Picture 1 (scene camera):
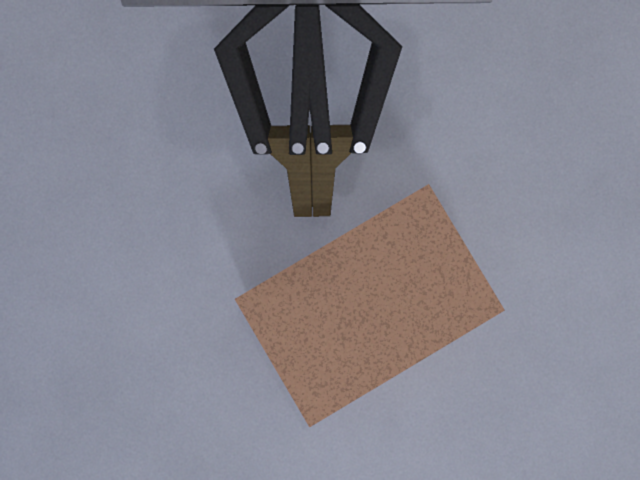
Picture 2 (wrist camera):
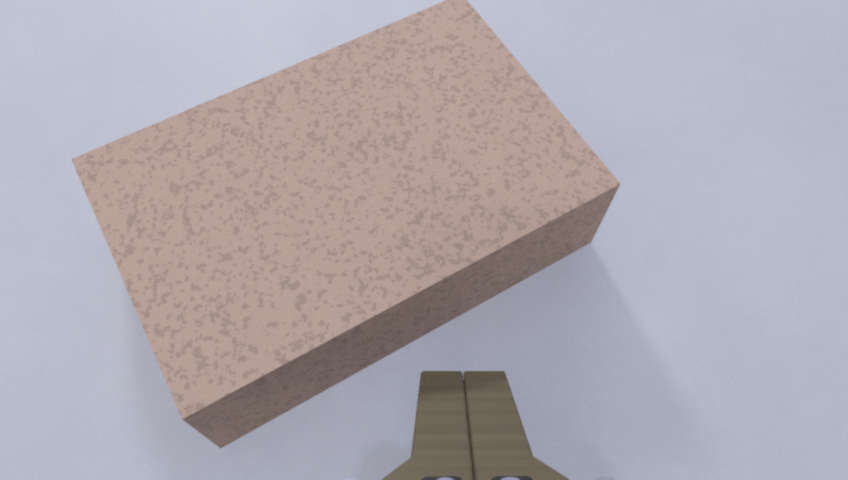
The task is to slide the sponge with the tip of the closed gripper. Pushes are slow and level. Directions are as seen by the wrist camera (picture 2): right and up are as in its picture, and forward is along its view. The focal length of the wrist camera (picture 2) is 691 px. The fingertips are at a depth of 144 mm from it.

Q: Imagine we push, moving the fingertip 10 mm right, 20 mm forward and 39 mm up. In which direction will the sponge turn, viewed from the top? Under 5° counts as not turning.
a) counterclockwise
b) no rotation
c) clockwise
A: a
